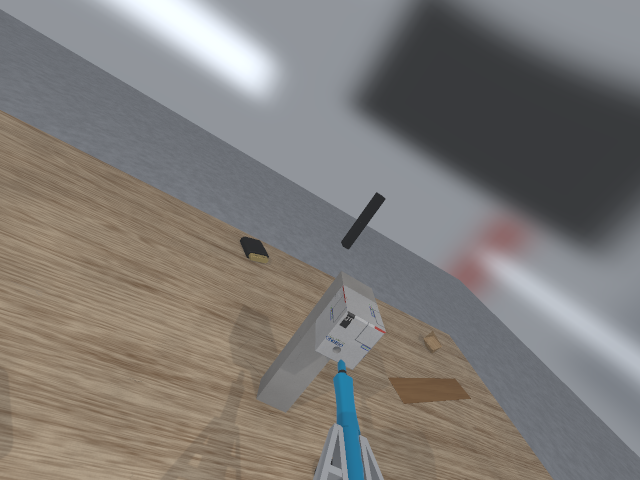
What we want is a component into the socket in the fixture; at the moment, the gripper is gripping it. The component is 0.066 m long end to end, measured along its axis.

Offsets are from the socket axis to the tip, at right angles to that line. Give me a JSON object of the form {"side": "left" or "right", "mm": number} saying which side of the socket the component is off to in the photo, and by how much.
{"side": "right", "mm": 1.9}

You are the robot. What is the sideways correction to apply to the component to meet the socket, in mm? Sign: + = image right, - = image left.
-1.9 mm

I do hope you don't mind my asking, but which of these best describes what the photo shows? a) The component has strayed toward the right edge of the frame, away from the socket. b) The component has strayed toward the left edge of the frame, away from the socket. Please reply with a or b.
a

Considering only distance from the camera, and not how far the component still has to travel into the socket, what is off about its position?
It is too far from the camera

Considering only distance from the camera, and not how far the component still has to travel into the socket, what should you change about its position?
Move it closer to the camera
